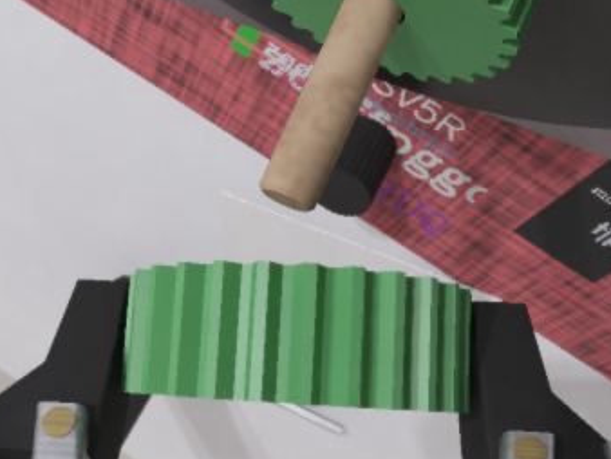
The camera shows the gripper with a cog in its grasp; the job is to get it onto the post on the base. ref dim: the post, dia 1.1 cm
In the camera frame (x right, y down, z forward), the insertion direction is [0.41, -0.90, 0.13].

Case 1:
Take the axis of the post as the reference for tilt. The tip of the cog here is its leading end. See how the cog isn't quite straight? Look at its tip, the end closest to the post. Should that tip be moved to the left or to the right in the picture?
Right
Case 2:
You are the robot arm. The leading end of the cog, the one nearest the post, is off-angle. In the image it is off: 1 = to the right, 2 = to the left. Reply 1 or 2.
2
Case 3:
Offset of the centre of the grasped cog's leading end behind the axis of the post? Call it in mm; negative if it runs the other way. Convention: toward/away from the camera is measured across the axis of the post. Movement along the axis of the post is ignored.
-10.9
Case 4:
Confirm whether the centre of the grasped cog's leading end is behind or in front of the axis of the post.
in front
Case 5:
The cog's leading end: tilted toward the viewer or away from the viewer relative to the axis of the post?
away
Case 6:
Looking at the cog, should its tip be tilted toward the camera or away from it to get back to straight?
toward
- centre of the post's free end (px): [284, 200]
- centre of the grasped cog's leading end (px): [299, 288]
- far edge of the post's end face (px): [283, 205]
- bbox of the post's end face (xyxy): [261, 189, 308, 212]
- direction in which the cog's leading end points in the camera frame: [0.06, -0.98, 0.17]
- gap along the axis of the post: 14.4 mm
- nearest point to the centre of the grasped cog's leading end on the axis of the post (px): [251, 274]
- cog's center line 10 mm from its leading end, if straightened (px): [274, 344]
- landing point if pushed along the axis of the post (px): [334, 208]
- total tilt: 21 degrees
